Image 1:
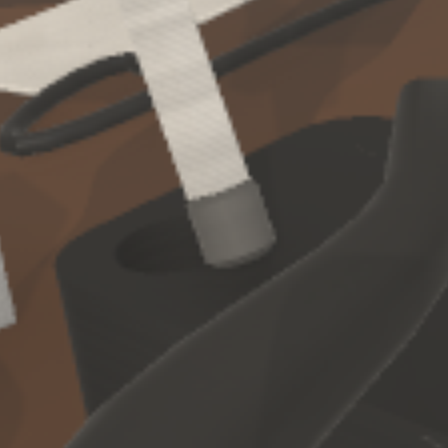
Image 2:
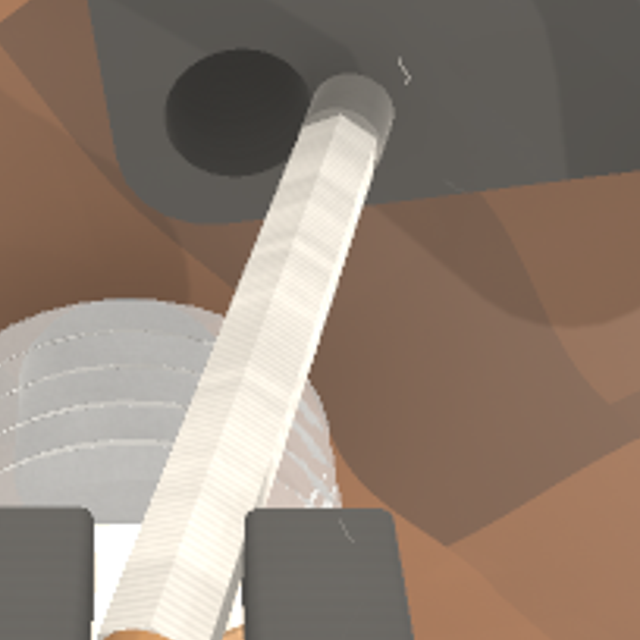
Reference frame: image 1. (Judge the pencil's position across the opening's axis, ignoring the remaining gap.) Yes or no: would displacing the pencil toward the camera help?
No
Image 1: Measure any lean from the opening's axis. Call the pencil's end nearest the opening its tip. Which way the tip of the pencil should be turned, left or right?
It should be turned to the left.
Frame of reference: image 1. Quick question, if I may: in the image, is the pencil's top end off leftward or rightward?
It is off 10° leftward.
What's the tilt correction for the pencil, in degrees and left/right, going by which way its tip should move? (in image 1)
10° left
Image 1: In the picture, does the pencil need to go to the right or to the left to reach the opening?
It needs to go to the left.
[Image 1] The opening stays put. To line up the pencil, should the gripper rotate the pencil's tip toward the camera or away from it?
Rotate the tip 16° away from the camera.
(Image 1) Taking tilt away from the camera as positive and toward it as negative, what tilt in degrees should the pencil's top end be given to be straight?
-16°
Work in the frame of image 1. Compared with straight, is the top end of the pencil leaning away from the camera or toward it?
Away
